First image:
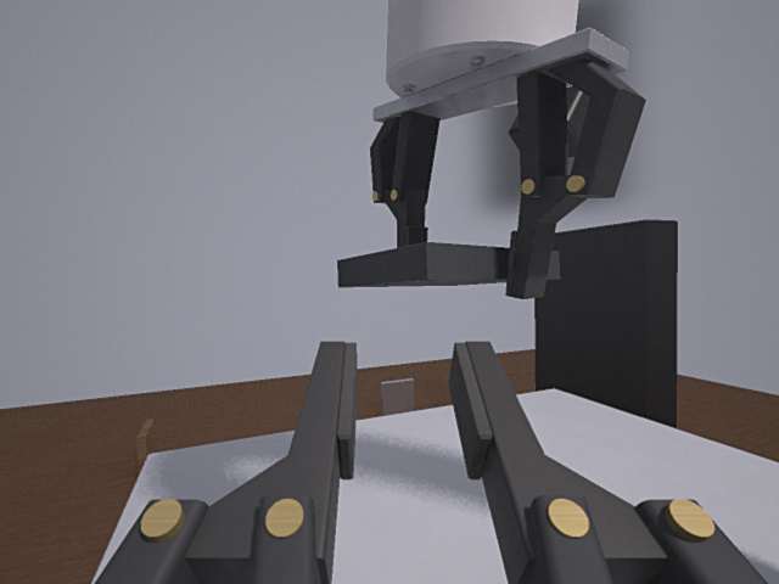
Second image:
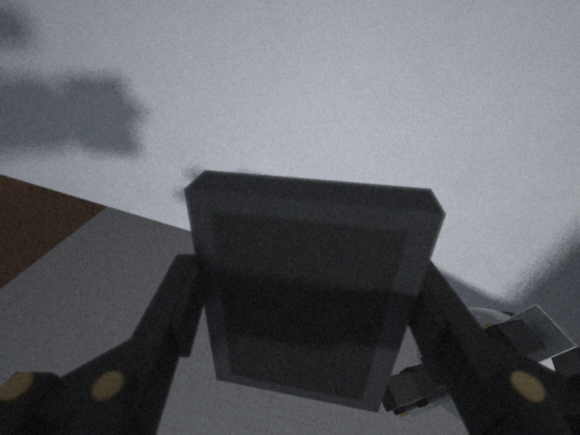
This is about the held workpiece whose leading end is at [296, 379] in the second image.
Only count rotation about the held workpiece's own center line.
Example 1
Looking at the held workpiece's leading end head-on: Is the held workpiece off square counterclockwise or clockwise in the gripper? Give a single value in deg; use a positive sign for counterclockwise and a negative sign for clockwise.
11
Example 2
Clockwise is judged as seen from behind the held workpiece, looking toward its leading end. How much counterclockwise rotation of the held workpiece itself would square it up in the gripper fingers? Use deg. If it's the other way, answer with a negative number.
11
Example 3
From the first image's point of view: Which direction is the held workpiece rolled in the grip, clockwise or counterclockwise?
Counterclockwise
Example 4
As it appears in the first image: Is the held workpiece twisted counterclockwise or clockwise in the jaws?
Counterclockwise
